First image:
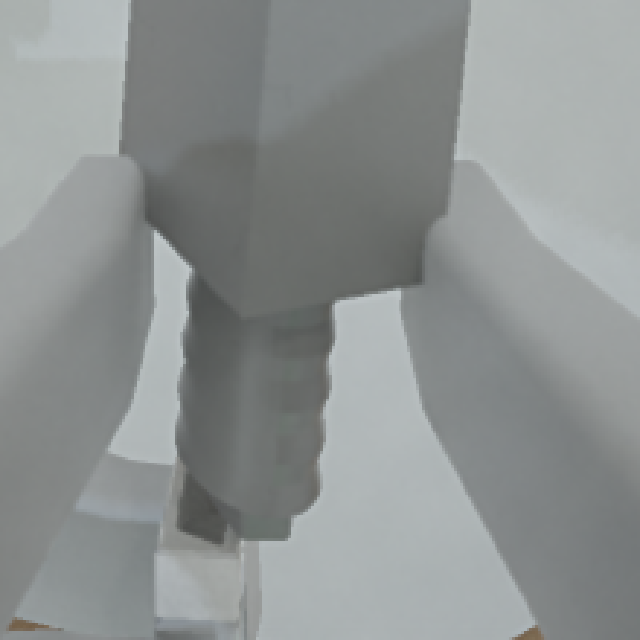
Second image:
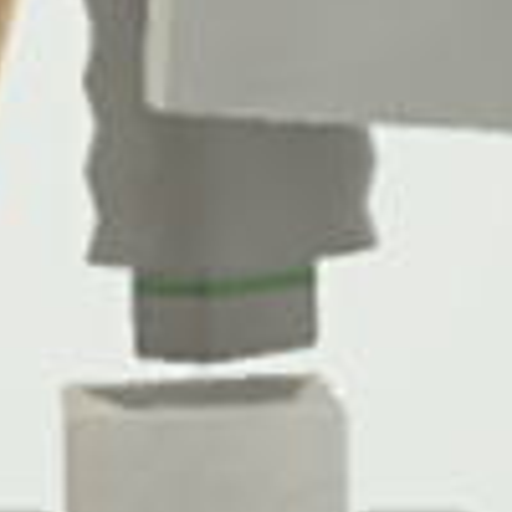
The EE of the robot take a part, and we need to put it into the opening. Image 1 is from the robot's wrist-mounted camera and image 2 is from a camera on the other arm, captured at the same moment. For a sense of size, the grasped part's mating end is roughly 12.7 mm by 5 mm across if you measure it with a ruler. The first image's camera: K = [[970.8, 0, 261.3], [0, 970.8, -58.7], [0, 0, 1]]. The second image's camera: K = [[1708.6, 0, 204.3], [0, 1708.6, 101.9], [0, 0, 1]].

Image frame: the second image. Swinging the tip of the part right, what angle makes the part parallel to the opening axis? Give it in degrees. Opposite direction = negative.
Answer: 0
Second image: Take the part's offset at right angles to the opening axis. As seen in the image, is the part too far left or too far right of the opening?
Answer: Too far right
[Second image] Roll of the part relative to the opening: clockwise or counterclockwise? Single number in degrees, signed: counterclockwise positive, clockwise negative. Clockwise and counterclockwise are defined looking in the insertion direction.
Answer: 31
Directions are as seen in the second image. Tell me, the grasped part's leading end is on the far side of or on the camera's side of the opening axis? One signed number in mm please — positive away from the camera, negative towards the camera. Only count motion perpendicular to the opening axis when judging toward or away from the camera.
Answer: 4.3
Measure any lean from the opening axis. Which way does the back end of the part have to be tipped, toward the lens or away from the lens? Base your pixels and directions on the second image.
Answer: Toward the lens
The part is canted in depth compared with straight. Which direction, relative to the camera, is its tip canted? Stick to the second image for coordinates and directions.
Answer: Toward the camera
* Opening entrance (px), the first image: [205, 498]
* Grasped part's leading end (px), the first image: [240, 506]
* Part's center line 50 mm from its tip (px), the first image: [283, 34]
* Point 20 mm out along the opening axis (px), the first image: [209, 320]
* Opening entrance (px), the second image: [200, 393]
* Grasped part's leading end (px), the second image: [238, 351]
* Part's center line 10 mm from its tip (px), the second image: [235, 185]
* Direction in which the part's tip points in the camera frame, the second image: [0.02, 1.00, 0.03]
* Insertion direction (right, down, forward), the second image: [0.01, 1.00, 0.09]
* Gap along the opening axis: 1.4 mm
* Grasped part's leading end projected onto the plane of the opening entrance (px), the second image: [238, 374]
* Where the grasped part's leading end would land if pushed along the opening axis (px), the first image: [240, 519]
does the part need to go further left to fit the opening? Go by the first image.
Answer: yes
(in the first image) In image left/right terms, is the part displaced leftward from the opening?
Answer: No
